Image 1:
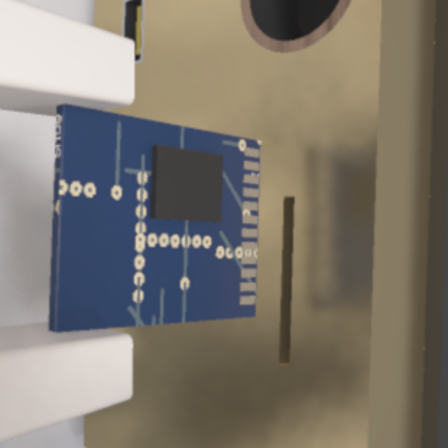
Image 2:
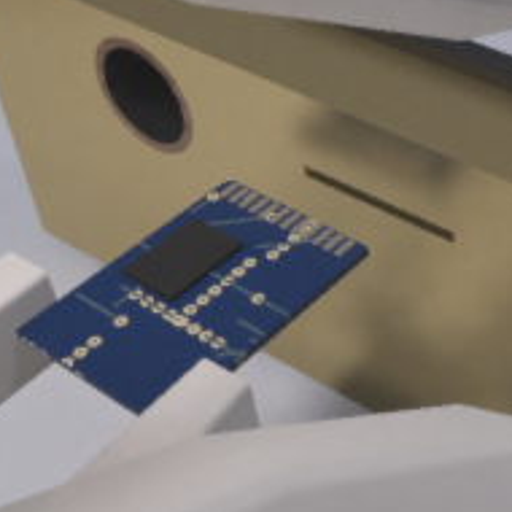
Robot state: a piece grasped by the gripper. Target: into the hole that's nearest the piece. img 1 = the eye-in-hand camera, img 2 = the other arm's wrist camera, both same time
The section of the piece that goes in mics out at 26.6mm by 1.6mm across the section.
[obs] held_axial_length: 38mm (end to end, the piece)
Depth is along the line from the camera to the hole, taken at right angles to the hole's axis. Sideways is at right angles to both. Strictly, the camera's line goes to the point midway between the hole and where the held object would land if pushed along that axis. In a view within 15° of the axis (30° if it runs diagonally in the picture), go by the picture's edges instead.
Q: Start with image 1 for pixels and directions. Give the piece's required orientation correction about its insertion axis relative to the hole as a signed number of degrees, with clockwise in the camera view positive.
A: 2°
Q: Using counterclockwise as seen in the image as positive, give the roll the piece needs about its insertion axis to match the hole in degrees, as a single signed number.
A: -2
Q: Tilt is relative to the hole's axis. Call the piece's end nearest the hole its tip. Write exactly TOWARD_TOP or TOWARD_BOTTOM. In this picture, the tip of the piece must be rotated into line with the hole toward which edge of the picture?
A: TOWARD_TOP
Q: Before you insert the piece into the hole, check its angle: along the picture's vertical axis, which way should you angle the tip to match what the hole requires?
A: Up
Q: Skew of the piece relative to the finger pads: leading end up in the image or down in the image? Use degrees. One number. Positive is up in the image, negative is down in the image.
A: -2
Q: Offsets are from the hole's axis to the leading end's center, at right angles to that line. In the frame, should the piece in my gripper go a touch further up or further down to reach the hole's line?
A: down
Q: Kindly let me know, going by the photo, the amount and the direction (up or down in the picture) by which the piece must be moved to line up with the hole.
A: Down, 8.4 mm
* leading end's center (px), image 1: (254, 228)
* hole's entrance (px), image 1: (286, 281)
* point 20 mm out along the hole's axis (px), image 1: (202, 288)
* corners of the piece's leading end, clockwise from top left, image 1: (252, 141), (261, 141), (256, 316), (247, 315)
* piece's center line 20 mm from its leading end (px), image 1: (162, 223)
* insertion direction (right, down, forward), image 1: [0.79, 0.01, 0.62]
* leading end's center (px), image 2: (297, 214)
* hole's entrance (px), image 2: (376, 203)
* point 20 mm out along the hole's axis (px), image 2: (284, 285)
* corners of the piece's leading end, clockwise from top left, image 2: (230, 177), (369, 245), (370, 254), (231, 185)
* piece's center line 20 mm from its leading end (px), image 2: (193, 295)
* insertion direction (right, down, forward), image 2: [0.55, -0.55, 0.63]
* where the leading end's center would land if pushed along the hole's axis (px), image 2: (331, 186)
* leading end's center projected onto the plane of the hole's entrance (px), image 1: (284, 228)
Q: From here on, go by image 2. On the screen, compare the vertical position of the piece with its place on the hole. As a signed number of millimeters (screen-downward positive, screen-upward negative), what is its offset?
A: -6.1 mm
